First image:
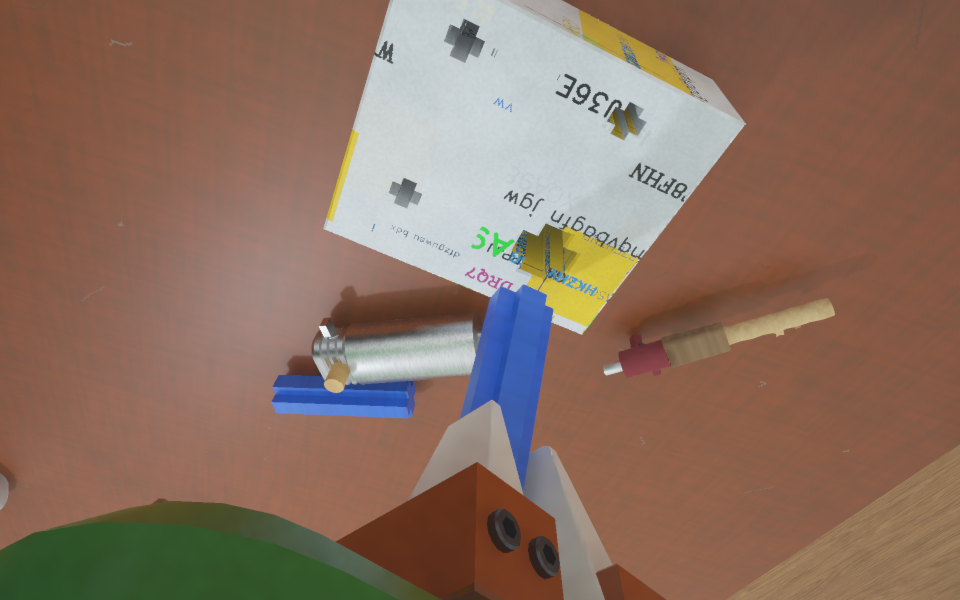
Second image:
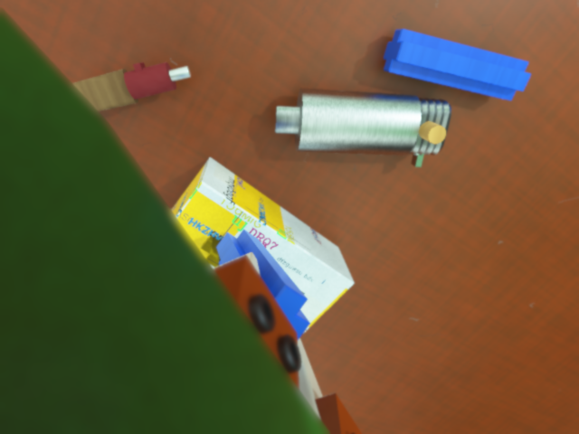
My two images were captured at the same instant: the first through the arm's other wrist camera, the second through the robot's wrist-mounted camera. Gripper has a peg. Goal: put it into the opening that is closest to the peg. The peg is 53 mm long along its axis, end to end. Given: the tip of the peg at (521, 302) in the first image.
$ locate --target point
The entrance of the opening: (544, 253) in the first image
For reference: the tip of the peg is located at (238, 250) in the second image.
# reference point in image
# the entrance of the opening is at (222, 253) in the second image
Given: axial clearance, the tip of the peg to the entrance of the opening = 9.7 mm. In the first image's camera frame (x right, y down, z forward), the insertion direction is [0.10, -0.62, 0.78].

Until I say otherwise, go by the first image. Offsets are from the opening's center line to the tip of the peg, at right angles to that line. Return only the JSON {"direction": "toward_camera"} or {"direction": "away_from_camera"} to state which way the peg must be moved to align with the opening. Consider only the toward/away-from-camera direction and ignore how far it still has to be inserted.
{"direction": "toward_camera"}
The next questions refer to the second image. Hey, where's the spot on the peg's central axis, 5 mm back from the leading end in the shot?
(240, 254)
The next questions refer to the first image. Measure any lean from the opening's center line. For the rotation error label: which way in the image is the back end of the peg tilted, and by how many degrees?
Left, 7°
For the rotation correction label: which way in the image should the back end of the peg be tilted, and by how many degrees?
Right, 7°
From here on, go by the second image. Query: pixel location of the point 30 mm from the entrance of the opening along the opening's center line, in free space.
(216, 304)
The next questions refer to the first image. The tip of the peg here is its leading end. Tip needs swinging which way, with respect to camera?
Away from the camera.
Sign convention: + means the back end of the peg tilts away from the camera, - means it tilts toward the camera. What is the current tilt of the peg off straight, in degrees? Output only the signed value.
+16
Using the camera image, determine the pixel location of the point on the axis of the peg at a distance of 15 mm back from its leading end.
(510, 354)
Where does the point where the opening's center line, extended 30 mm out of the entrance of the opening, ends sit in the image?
(542, 333)
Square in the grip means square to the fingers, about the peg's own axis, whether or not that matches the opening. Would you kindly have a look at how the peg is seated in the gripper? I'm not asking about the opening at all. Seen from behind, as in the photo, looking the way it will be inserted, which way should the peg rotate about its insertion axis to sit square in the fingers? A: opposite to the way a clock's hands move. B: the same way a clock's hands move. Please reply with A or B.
B
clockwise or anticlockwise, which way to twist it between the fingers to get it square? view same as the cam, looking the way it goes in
clockwise
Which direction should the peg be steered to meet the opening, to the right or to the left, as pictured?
It should be steered to the right.
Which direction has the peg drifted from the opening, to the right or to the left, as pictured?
It has drifted to the left.
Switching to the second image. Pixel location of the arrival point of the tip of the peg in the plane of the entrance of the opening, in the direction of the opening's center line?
(239, 237)
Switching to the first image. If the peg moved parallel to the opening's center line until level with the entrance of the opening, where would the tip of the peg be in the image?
(523, 278)
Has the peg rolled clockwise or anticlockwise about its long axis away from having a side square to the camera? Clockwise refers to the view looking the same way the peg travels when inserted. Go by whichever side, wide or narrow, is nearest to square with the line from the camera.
Clockwise
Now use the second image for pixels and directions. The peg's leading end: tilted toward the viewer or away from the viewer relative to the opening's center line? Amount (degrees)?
Away, 15°
